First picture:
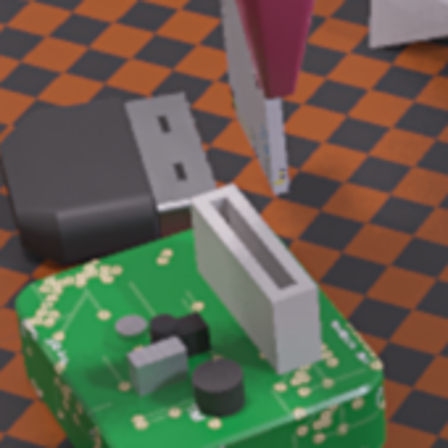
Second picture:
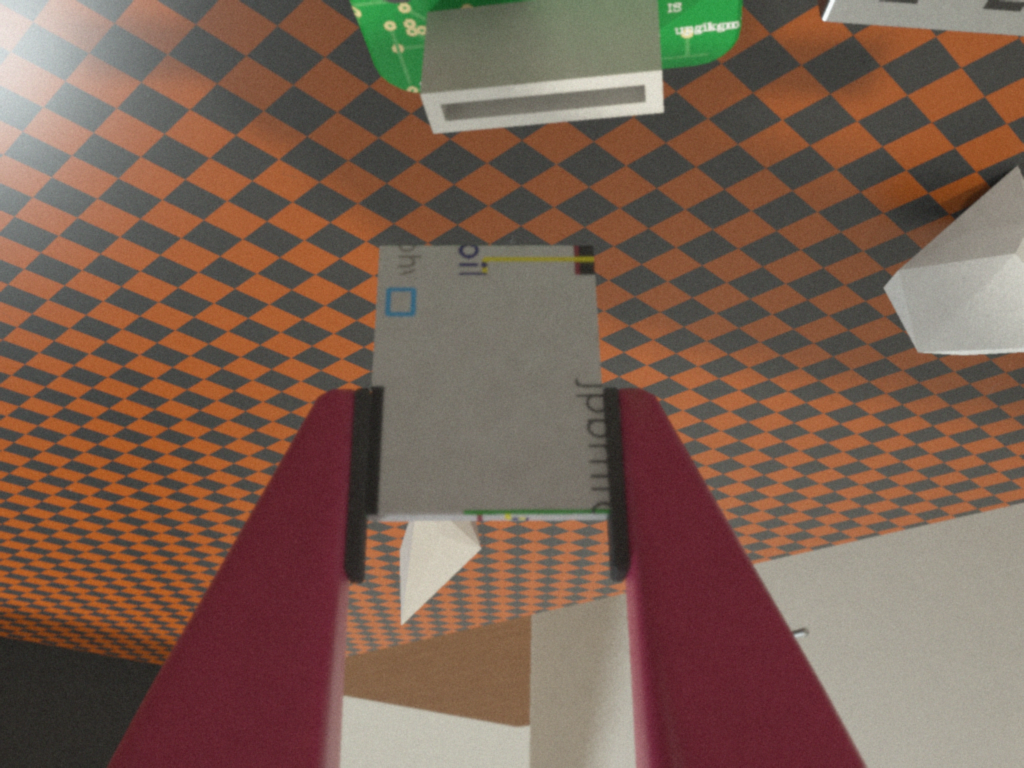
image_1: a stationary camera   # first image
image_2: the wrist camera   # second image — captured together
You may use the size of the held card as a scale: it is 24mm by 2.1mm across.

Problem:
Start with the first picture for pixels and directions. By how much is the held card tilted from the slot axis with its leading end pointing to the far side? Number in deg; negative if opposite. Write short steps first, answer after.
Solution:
Leading end at (260, 148)
10 mm back along its center line: (254, 90)
If it were straight, that would be at (255, 91)
The difference has a component of 1.5 px to the far side
At about 4.04 px/mm, that's 1.5 / 4.04 = 0.4 mm
Its rear end leans asin(0.4 / 10) = 2° that way, so its leading end points to the near side
Answer: -2
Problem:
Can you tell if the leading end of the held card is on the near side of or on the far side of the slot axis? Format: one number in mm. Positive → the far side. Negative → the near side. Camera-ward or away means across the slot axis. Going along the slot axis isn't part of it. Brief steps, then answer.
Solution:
The first picture: leading end at (260, 148), slot at (252, 242)
The second picture: leading end at (486, 250), slot at (542, 103)
Let g be the gap along the axis, d the offset away from the first picture's camera, and s the offset to the right in the first picture
s ≈ 2.3 mm
In the first picture it looks 13.2 mm out along the axis: 0.79 g + 0.61 d = 13.2
In the second picture it looks -6.1 mm across the axis (right is positive): 0.97 d - 0.24 s = -6.1
Solving: g = 21.1 mm, d = -5.7 mm
Answer: -5.7
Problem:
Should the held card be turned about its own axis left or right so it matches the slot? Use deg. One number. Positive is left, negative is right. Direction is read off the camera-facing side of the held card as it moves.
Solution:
-10
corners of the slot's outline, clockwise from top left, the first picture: (208, 201), (226, 195), (298, 283), (279, 290)
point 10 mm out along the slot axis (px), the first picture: (247, 188)
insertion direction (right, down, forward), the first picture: [-0.01, 0.79, 0.62]
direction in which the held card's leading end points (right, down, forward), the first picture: [0.01, 0.81, 0.59]
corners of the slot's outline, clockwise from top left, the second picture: (440, 104), (645, 84), (646, 102), (445, 121)
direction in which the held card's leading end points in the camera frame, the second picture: [-0.01, -0.89, 0.46]
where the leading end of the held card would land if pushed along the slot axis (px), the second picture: (492, 108)
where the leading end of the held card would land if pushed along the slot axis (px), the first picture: (270, 264)
